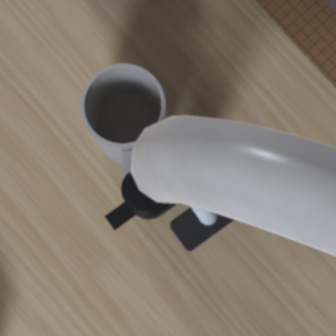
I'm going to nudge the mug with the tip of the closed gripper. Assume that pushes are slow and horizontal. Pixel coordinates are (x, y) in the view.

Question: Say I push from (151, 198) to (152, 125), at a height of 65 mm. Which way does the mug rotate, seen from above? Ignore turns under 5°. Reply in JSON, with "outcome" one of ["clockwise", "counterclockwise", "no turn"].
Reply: {"outcome": "counterclockwise"}

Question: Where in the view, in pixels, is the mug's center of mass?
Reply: (128, 125)
